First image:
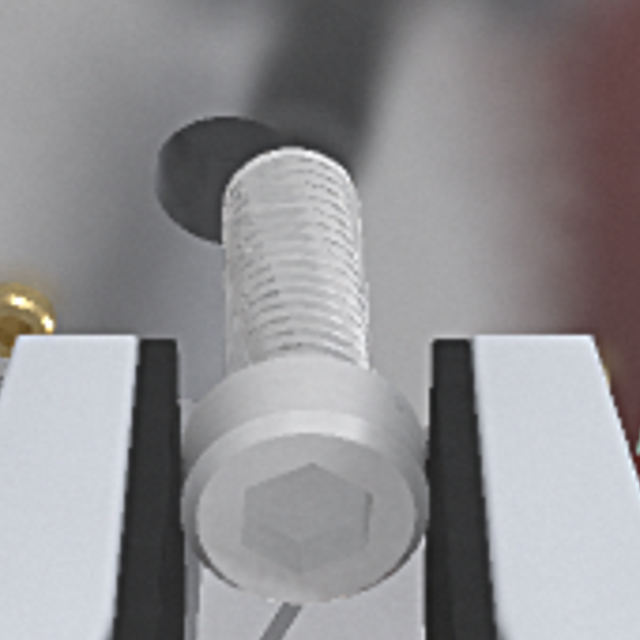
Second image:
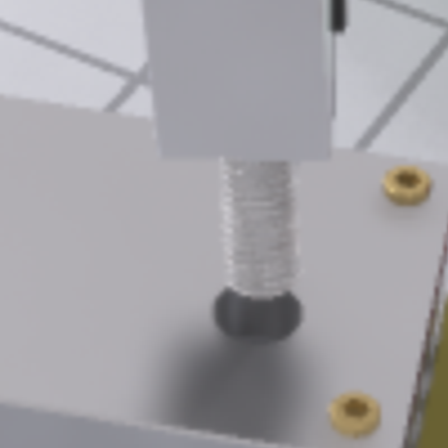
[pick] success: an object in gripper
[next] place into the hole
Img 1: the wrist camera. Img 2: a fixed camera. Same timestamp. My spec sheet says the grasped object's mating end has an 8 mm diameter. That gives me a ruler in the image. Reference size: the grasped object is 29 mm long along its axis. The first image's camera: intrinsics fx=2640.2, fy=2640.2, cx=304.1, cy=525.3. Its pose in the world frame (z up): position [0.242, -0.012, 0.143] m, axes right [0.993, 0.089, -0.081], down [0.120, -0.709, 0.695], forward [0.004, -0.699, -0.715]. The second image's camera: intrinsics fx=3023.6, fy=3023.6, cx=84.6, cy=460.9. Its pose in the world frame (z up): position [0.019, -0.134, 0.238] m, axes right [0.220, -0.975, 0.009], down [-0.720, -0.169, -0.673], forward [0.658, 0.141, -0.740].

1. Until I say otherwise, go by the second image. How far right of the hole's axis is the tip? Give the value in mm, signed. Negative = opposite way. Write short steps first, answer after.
Tip at (262, 276), hole at (257, 312)
Gap along the axis ≈ 1.6 mm
Pushed straight in, it lands at (261, 288)
Its miss has a component of 2.5 px right
Scale that way ≈ 9.79 px/mm
Offset = 2.5 / 9.79 = 0.3 mm
Final answer: +0.3
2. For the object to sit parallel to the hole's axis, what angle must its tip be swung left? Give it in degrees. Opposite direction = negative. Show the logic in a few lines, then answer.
Tip at (262, 276)
10 mm back along its center line: (261, 197)
If it were straight, that would be at (268, 204)
The difference has a component of 7.4 px left
At about 10.01 px/mm, that's 7.4 / 10.01 = 0.7 mm
Its tail end leans asin(0.7 / 10) = 4° that way, so its tip points right
Final answer: +4
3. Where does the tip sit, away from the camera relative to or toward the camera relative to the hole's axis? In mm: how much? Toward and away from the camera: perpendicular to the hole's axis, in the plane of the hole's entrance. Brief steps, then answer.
The second image: tip at (262, 276), hole at (257, 312)
The first image: tip at (290, 204), hole at (231, 182)
Let g be the gap along the axis, d the offset away from the second image's camera, and s the offset to the right in the second image
s ≈ 0.3 mm
In the second image it looks 3.7 mm out along the axis: 0.71 g + 0.7 d = 3.7
In the first image it looks 3.5 mm across the axis (right is positive): 0.98 d + 0.19 s = 3.5
Solving: g = 1.7 mm, d = 3.5 mm
Final answer: away, 3.5 mm
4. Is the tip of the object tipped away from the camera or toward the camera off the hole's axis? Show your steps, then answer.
Tip at (262, 276)
10 mm back along its center line: (261, 197)
If it were straight, that would be at (268, 204)
The difference has a component of 7.8 px away from the camera
At about 6.8 px/mm, that's 7.8 / 6.8 = 1.1 mm
Its tail end leans asin(1.1 / 10) = 6° that way, so its tip points toward the camera
Final answer: toward
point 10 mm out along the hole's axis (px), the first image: (213, 291)
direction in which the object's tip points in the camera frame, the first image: [-0.03, -0.64, 0.77]
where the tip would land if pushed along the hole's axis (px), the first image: (293, 187)
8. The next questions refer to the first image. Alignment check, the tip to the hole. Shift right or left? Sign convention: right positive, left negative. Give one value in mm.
-3.5
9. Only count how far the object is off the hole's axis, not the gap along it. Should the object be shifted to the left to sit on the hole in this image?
Yes
